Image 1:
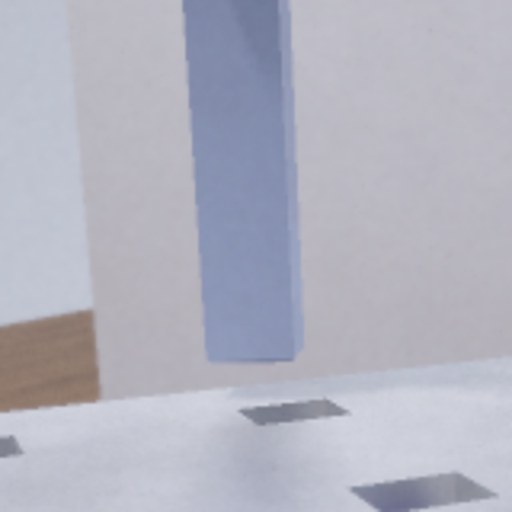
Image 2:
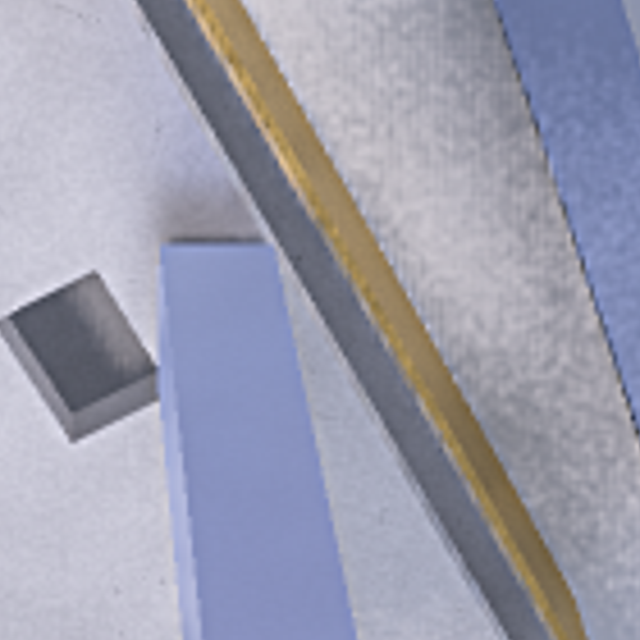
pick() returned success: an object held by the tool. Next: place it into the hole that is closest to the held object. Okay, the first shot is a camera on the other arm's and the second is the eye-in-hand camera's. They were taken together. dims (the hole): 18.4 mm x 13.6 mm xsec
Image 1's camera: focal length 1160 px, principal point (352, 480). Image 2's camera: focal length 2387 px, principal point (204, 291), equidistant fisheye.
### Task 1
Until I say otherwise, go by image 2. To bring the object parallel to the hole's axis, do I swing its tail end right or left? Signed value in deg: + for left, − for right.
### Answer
1
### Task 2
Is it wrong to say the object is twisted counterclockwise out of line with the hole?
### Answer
Yes
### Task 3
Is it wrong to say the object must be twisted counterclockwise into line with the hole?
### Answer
No
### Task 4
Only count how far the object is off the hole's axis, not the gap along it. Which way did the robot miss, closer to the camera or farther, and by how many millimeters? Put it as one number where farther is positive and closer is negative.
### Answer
-8.8 mm
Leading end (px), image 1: (256, 357)
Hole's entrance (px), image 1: (293, 411)
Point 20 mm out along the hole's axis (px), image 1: (289, 304)
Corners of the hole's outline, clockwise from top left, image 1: (235, 409), (326, 398), (353, 414), (258, 425)
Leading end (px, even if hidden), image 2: (214, 311)
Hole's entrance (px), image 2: (83, 358)
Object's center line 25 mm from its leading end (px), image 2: (230, 419)
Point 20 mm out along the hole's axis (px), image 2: (83, 443)
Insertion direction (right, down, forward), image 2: [-0.05, -0.44, 0.90]
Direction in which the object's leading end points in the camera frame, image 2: [-0.06, -0.43, 0.90]
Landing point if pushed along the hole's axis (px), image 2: (211, 283)
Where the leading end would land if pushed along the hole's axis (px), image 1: (258, 393)
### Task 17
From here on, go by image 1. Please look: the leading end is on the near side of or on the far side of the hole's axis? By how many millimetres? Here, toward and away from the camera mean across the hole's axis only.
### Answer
16.1 mm to the far side
